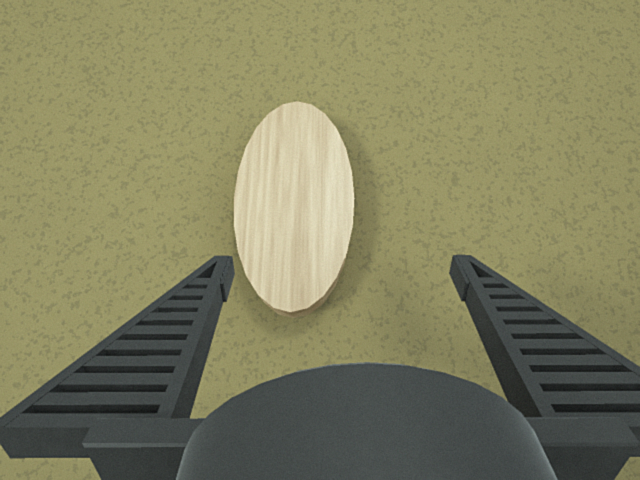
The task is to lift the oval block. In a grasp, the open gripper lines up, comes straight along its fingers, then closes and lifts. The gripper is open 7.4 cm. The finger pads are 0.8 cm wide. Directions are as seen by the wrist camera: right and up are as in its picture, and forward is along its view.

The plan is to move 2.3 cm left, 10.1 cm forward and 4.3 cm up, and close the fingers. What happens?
It's held firmly, and lifts cleanly.

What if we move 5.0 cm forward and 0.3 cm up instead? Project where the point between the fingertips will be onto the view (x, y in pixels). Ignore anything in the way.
(336, 251)

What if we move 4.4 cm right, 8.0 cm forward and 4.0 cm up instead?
(415, 180)

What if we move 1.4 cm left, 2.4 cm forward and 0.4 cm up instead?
(303, 250)

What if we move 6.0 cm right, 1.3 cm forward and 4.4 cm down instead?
(502, 379)

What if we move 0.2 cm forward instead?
(341, 264)

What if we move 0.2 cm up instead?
(342, 258)

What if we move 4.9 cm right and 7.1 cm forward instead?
(430, 256)

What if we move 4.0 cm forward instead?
(337, 259)
